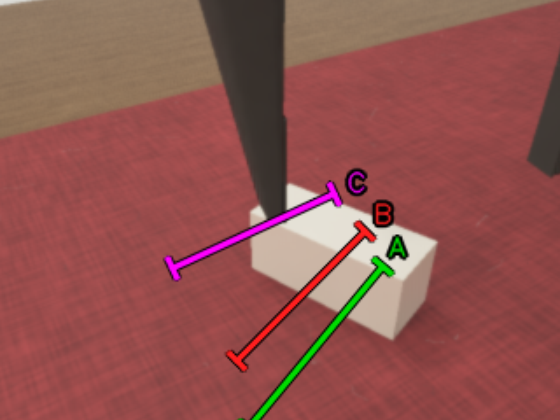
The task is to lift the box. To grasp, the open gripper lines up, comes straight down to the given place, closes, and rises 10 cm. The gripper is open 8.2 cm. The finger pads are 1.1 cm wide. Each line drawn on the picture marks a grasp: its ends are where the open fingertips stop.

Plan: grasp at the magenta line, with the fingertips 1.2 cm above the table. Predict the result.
It slips out as the fingers close.
